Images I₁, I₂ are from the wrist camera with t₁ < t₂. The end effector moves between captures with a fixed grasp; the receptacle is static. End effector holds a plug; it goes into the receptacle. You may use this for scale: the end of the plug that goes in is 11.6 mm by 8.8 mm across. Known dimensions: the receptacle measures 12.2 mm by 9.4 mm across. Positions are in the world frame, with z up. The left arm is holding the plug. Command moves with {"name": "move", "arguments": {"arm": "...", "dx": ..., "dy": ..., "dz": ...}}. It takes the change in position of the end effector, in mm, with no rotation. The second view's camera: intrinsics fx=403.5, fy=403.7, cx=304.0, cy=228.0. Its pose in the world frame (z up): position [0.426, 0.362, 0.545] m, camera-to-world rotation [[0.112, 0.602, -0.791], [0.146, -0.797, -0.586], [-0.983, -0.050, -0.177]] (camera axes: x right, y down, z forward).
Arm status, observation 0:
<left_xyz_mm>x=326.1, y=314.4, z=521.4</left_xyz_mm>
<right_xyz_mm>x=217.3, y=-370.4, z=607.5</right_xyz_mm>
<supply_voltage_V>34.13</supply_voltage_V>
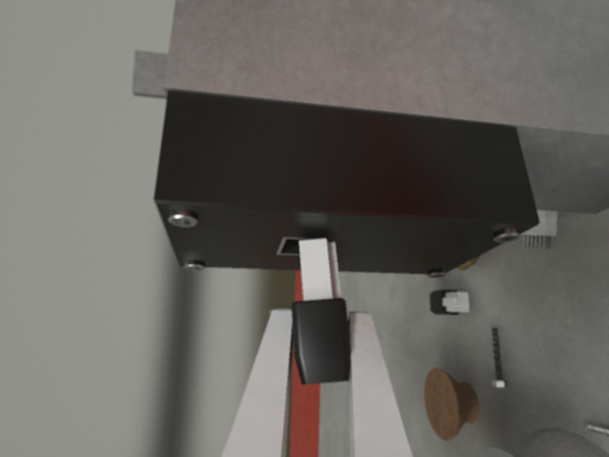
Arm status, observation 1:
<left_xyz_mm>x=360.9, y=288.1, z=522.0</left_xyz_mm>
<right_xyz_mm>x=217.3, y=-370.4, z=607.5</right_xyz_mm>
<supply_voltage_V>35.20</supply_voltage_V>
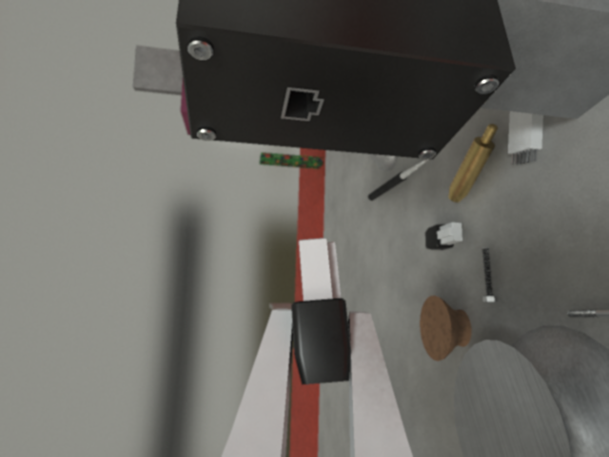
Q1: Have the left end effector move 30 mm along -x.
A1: {"name": "move", "arguments": {"arm": "left", "dx": -30.0, "dy": 0.0, "dz": 0.0}}
